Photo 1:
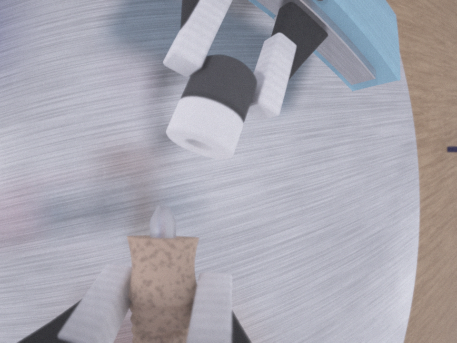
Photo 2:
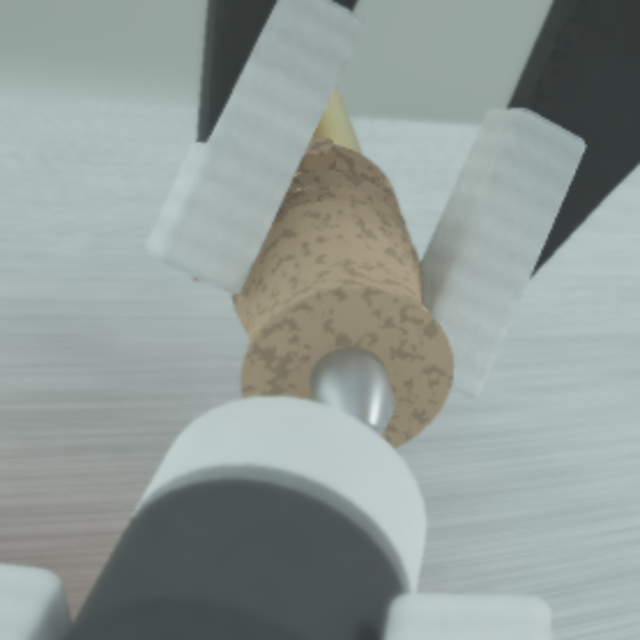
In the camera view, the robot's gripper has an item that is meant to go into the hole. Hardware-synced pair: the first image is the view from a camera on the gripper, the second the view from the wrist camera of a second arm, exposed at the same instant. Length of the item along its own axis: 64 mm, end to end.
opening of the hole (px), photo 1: [198, 145]
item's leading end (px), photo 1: [163, 206]
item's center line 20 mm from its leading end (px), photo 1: [163, 283]
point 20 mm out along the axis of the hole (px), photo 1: [171, 220]
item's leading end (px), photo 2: [361, 435]
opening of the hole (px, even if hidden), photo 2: [291, 511]
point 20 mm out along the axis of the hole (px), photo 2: [339, 379]
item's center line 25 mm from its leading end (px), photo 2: [325, 277]
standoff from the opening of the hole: 17 mm
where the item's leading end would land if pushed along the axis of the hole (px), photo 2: [324, 558]
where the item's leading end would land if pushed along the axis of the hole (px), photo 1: [186, 144]

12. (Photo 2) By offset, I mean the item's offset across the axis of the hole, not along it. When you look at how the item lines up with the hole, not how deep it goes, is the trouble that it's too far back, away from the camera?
Yes

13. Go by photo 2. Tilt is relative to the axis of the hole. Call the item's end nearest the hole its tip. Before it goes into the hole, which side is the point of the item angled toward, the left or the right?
It's angled toward the right.

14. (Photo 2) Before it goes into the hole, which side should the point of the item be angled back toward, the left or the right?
It should be angled back toward the left.

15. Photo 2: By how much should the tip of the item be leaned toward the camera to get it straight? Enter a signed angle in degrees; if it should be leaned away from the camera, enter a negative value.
4°

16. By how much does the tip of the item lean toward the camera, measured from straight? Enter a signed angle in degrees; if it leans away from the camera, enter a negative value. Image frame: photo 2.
-4°

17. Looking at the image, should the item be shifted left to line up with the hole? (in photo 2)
Yes
